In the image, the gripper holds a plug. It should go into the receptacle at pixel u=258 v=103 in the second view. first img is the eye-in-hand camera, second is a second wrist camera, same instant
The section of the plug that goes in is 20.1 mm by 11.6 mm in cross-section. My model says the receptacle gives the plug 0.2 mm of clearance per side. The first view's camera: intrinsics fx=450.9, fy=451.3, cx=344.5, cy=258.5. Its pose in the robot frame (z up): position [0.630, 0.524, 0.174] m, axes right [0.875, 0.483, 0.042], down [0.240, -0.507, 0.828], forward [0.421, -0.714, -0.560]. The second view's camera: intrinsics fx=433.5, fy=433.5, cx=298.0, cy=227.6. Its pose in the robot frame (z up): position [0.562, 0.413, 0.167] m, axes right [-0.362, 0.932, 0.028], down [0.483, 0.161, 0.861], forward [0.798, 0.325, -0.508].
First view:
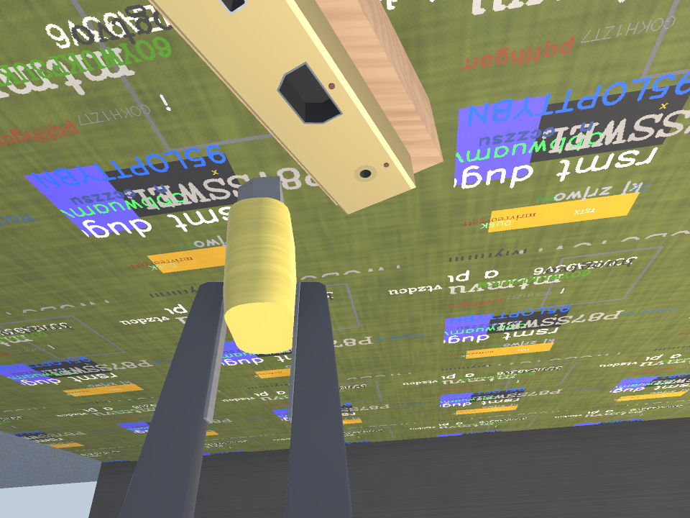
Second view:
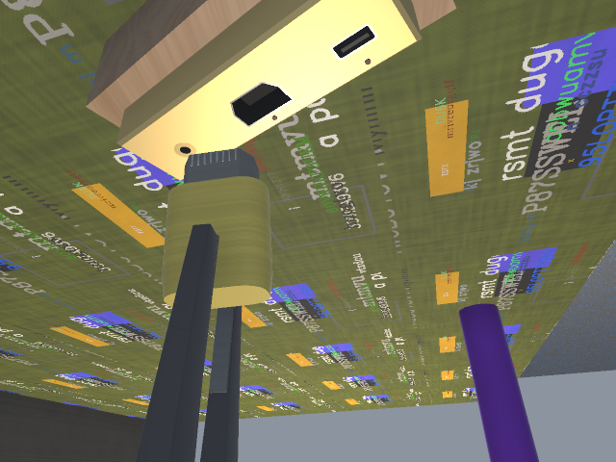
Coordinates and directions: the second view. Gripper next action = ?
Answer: Swing the plug's tail end 3° to the left and 3° nearer to the camera, pivoting on its tip. Twist it 30° anticlockwise, as seen from its tail end. Move the plug 11.0 mm to the right and 10.3 mm further from the camera. Then push it straight in.
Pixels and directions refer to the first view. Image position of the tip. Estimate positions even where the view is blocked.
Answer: (263, 202)
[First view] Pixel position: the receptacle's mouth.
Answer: (307, 98)
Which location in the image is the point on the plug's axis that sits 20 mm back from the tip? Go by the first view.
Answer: (263, 259)
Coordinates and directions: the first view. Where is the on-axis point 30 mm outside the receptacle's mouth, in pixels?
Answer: (307, 166)
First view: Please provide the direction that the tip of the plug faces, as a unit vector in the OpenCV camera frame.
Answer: [-0.10, -0.81, 0.58]
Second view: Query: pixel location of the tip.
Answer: (220, 163)
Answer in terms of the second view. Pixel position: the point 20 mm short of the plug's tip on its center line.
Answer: (219, 224)
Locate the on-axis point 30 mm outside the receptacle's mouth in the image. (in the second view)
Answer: (256, 171)
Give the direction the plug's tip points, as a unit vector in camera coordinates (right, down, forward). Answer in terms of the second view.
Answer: [-0.07, -0.89, 0.46]
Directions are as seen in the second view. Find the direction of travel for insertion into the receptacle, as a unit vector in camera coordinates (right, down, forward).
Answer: [-0.03, -0.86, 0.51]
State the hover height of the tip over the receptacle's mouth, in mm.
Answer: 36.1
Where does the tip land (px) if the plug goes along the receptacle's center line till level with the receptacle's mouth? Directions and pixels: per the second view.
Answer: (227, 76)
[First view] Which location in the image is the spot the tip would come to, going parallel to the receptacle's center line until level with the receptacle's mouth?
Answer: (270, 119)
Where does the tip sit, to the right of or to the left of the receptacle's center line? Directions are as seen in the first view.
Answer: Left
